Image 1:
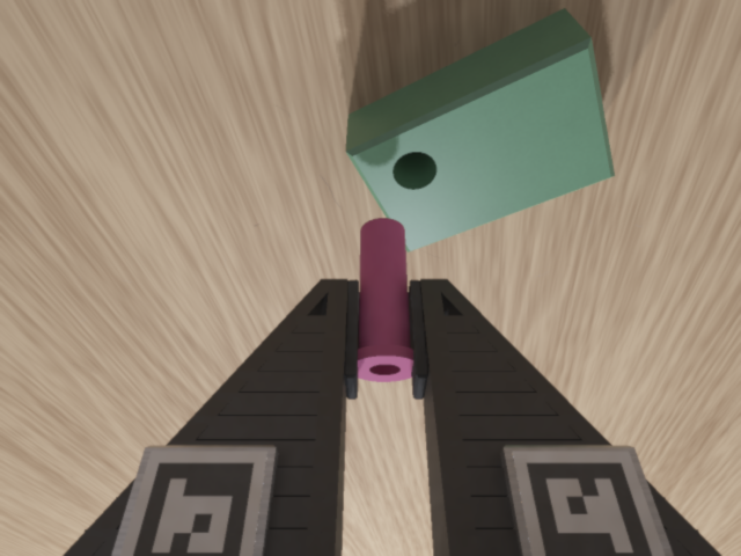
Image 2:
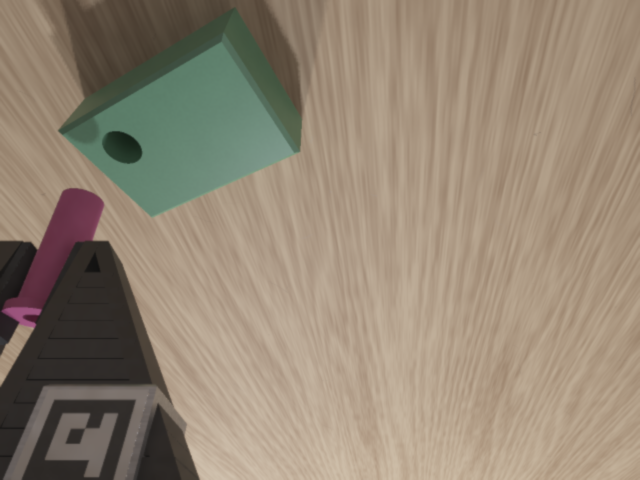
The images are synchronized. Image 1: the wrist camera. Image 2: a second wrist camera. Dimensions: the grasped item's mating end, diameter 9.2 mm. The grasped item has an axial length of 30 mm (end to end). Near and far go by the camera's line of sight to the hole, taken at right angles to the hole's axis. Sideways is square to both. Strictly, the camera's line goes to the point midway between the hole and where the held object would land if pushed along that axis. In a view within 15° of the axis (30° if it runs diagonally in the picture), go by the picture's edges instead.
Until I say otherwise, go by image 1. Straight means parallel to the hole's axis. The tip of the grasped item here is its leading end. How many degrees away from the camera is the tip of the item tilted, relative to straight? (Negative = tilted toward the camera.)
-13°
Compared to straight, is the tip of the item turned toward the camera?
Yes
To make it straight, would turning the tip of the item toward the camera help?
No
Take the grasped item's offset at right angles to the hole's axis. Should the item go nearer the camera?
Yes
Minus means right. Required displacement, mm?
-7.6 mm
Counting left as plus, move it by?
-7.6 mm
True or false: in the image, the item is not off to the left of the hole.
False
